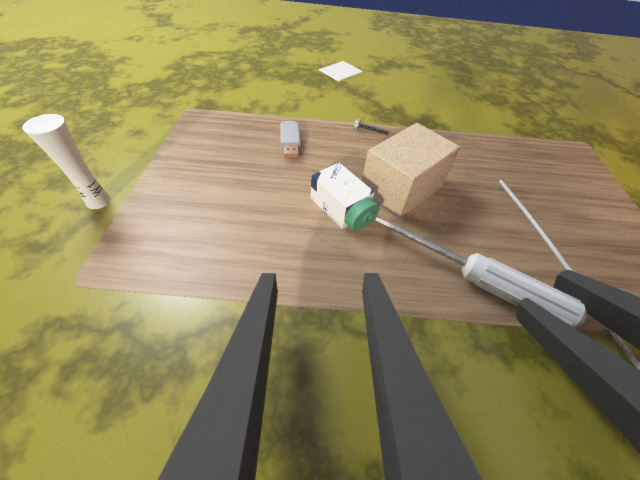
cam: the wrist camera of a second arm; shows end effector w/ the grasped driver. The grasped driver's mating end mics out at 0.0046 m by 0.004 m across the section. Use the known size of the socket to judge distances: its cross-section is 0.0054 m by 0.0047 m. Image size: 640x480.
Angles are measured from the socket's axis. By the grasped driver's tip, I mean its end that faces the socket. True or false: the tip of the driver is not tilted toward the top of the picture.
True
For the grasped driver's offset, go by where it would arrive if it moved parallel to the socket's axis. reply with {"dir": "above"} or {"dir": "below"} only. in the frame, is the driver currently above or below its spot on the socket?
{"dir": "above"}
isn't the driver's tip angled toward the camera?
yes
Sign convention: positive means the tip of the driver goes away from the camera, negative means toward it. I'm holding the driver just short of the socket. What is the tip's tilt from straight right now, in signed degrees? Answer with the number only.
-13
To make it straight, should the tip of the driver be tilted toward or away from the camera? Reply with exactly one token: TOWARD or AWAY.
AWAY
